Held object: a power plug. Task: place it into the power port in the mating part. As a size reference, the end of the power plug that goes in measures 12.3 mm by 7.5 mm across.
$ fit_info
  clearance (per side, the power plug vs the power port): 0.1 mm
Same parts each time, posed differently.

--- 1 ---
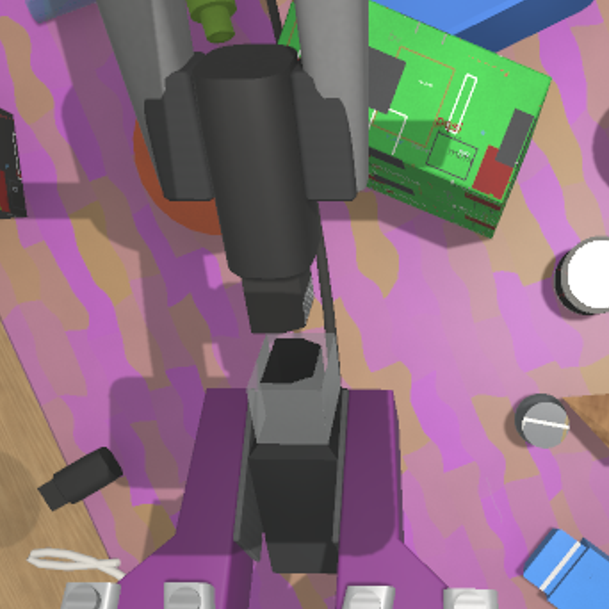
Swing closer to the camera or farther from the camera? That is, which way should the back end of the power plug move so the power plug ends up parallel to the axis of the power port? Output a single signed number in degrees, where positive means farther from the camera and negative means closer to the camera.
0

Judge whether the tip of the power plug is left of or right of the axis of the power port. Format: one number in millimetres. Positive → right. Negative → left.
0

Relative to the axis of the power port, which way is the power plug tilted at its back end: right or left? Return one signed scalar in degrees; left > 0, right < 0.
0

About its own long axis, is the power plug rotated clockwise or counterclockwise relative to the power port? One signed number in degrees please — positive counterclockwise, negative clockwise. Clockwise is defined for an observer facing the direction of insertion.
0

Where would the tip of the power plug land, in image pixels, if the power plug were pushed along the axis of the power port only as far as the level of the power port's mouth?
(292, 360)

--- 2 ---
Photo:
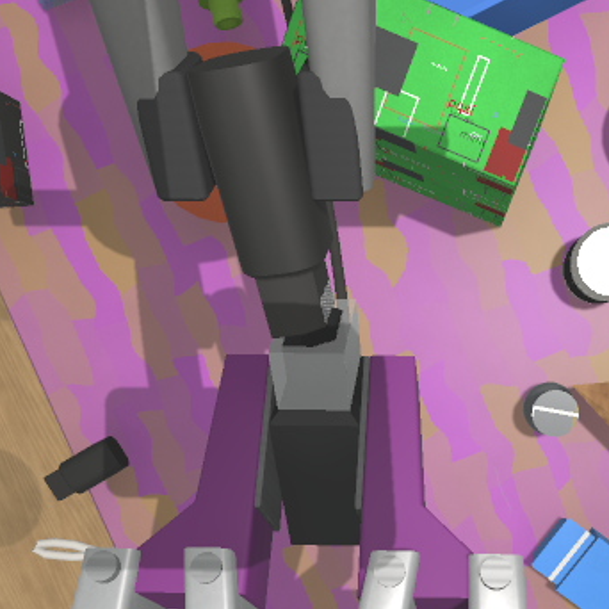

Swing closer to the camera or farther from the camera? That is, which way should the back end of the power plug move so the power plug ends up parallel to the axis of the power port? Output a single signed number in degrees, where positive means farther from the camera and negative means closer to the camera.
-8

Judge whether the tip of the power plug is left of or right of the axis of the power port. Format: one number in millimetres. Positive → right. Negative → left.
-1

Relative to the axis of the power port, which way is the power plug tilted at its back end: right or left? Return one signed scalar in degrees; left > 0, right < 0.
6

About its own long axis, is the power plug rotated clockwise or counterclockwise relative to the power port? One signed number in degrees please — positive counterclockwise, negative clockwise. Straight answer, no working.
0

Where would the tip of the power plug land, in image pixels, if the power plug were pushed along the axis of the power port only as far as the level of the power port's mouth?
(308, 339)

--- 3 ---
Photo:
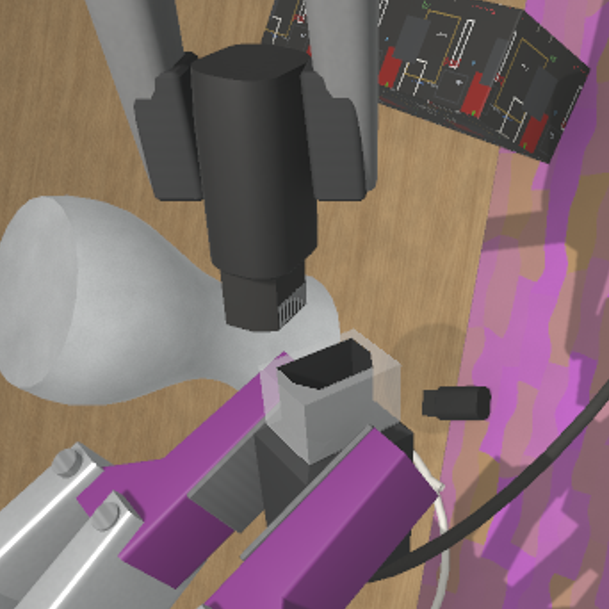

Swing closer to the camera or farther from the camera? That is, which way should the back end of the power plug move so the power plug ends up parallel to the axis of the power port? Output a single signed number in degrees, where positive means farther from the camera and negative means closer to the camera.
-1

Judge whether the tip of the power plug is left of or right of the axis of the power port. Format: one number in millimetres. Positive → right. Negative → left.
-8

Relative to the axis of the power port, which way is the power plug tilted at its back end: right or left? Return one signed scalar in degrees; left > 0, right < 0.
-2

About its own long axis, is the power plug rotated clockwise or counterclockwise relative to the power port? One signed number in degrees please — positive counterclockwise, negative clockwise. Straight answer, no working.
30

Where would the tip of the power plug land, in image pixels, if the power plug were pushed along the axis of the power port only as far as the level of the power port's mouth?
(270, 314)
